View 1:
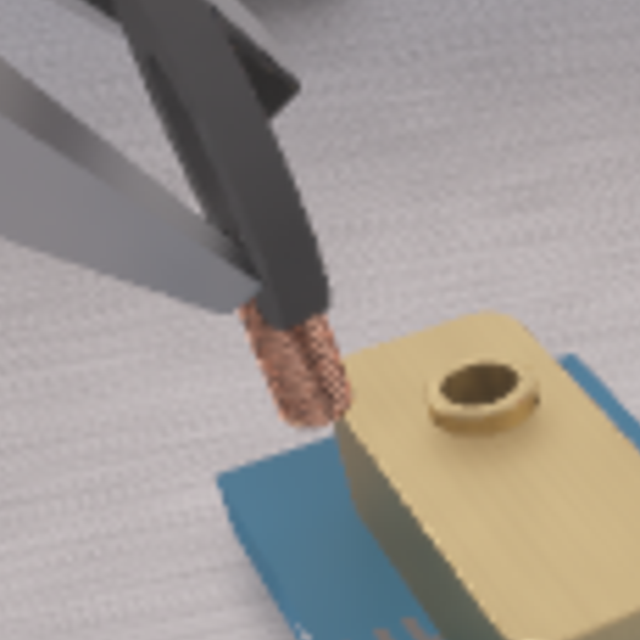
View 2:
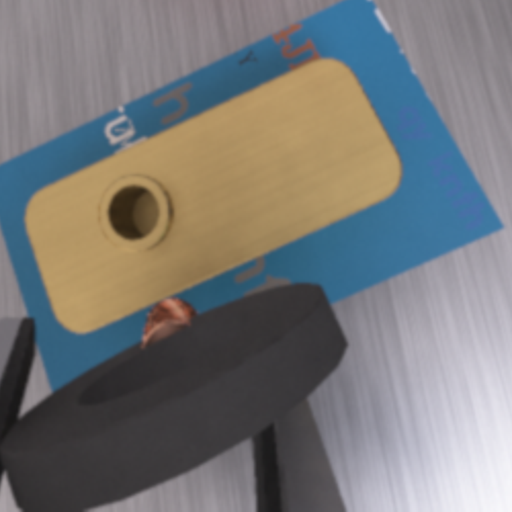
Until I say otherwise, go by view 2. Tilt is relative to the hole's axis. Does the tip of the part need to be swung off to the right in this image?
Yes.

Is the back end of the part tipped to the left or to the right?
right

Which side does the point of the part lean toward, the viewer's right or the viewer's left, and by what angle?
The viewer's left, 12°

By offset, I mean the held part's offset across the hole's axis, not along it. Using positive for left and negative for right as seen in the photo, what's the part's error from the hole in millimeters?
-9.1 mm

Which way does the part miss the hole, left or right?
right

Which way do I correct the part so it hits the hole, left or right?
left

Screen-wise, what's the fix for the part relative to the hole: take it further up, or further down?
Take it further up on the screen.
